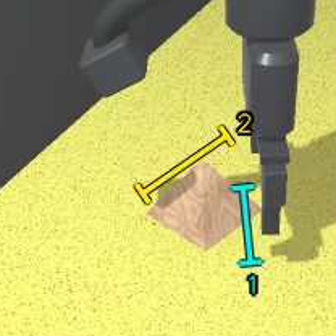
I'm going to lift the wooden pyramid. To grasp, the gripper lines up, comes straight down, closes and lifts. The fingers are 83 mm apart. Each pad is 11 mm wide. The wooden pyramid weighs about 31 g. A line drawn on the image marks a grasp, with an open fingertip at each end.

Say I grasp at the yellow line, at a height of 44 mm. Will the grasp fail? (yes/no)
yes
